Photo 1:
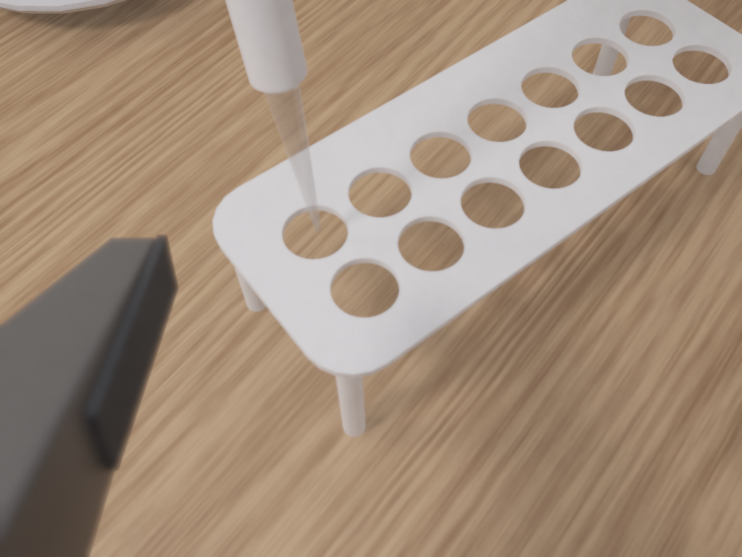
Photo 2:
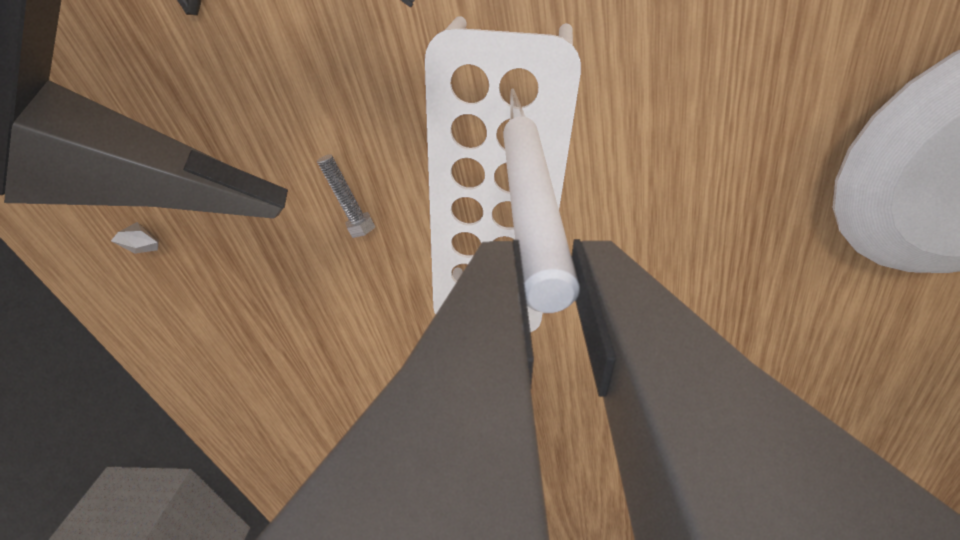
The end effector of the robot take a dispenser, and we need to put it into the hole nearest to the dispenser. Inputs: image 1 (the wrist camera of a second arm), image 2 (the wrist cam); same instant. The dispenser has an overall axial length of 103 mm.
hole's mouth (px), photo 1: (315, 231)
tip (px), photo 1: (318, 229)
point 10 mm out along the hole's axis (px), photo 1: (310, 200)
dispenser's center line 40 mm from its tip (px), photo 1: (273, 53)
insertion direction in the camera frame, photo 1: [0.02, 0.53, 0.85]
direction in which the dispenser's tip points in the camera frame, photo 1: [0.11, 0.62, 0.78]
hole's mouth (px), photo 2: (518, 88)
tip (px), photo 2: (512, 90)
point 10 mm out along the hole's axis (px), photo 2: (516, 98)
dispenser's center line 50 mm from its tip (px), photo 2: (524, 155)
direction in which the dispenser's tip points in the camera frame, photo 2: [-0.01, -0.61, 0.79]
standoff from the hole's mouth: 3 mm
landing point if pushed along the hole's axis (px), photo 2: (513, 87)
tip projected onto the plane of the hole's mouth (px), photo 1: (319, 238)
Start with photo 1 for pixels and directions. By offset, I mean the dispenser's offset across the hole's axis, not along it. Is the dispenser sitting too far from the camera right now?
No
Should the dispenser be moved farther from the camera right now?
Yes
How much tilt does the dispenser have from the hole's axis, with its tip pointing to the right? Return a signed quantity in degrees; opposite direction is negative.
+4.6
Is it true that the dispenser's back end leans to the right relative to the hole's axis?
no
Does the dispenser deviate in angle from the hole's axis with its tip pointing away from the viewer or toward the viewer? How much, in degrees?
toward, 7.2°
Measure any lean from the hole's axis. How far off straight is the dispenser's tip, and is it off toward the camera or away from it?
7.2°, toward the camera
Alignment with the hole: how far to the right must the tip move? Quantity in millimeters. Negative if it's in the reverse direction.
-1
